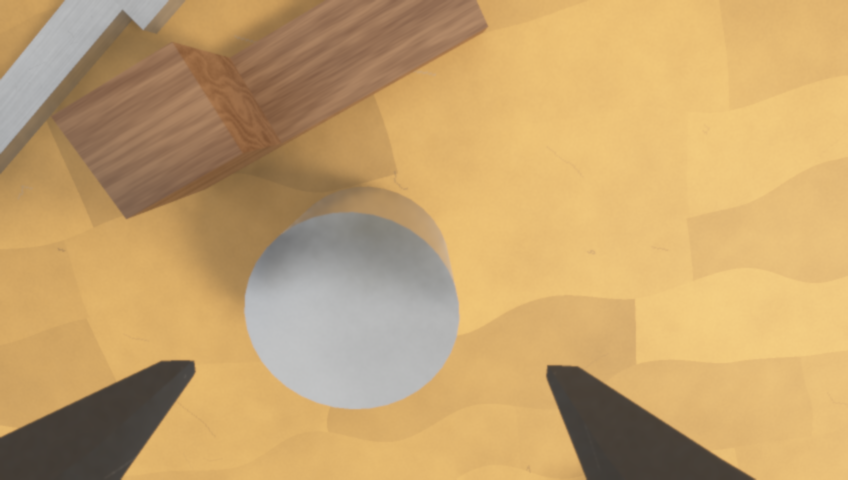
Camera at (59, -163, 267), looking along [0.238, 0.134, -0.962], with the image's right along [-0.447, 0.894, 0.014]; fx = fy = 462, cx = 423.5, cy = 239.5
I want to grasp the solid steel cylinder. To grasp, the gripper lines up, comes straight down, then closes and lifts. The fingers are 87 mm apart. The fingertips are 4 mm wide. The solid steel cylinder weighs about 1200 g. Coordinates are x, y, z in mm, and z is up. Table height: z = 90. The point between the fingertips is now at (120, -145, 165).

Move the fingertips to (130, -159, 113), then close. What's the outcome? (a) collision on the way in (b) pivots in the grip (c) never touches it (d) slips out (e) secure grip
e

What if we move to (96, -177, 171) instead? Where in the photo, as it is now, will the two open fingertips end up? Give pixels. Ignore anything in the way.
(75, 234) and (485, 242)

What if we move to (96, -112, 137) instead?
(368, 296) and (654, 301)
